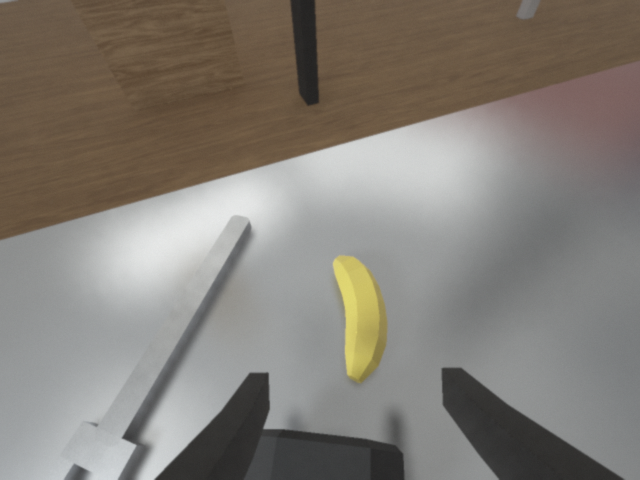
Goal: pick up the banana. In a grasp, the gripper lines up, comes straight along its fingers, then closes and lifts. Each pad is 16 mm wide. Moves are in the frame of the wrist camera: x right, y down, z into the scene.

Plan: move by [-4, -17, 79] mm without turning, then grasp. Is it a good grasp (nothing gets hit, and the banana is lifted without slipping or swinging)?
Yes.

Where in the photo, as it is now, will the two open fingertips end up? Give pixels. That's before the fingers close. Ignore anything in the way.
[283, 306] and [388, 303]

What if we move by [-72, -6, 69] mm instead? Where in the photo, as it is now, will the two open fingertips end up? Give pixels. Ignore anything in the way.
[176, 326] and [286, 323]

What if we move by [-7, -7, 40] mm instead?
[269, 341] and [399, 337]

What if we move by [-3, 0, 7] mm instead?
[265, 383] and [428, 379]
